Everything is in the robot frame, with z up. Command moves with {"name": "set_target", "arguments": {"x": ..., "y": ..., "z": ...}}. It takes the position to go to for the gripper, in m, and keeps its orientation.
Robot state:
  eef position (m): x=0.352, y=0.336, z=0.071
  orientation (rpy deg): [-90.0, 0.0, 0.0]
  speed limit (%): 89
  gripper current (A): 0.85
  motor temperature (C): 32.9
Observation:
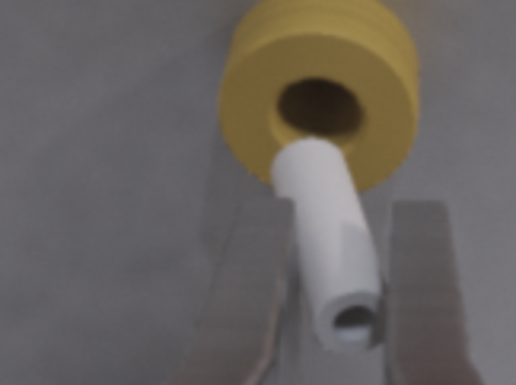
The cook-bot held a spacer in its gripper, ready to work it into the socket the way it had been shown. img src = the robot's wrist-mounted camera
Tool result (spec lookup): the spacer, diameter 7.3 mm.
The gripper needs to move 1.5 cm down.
{"name": "set_target", "arguments": {"x": 0.352, "y": 0.336, "z": 0.056}}
